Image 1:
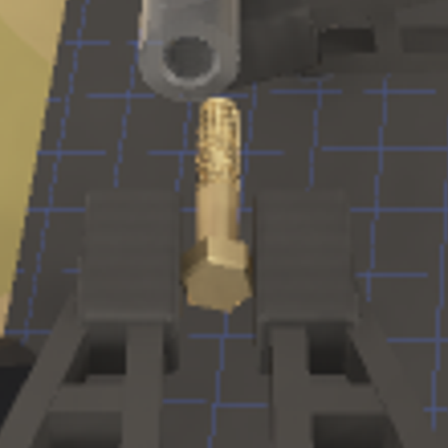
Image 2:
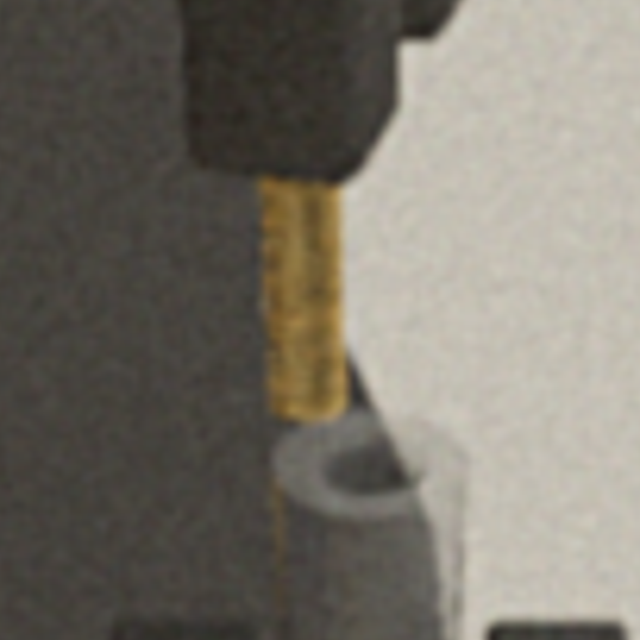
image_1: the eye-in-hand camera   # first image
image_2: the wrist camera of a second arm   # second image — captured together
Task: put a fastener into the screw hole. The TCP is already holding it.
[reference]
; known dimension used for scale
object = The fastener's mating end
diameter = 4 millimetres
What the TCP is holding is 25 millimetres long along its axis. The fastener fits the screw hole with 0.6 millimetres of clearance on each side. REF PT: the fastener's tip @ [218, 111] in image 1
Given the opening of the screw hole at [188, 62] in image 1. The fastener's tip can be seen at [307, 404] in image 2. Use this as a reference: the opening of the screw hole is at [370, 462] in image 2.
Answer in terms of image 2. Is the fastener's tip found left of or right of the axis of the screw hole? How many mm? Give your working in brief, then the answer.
Tip at [307, 404], screw hole at [370, 462]
Gap along the axis ≈ 4.9 mm
Pushed straight in, it lands at [309, 486]
Its miss has a component of 61.1 px left
Scale that way ≈ 19.1 px/mm
Offset = 61.1 / 19.1 = 3.2 mm
Answer: 3.2 mm left
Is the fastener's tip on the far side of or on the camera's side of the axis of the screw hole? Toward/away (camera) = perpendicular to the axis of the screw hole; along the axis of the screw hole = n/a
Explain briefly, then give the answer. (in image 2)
Image 2: tip at [307, 404], screw hole at [370, 462]
Image 1: tip at [218, 111], screw hole at [188, 62]
Let g be the gap along the axis, d the offset away from image 2's camera, and s the offset to the right in image 2
s ≈ -3.2 mm
In image 2 it looks 2.9 mm out along the axis: 0.84 g + 0.54 d + 0.01 s = 2.9
In image 1 it looks 3.1 mm across the axis (right is positive): -0.95 d - 0.31 s = 3.1
Solving: g = 4.9 mm, d = -2.2 mm
Answer: Camera's side
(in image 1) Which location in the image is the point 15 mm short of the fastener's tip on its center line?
[218, 212]
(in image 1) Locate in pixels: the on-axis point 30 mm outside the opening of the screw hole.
[182, 267]
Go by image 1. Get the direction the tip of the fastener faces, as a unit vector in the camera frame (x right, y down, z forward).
[0.01, -0.70, 0.71]
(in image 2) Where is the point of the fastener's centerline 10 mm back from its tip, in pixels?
[303, 223]
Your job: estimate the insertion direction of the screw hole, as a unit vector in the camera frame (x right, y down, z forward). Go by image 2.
[0.00, 0.77, 0.64]
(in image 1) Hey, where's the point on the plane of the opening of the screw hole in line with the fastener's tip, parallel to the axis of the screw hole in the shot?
[218, 81]
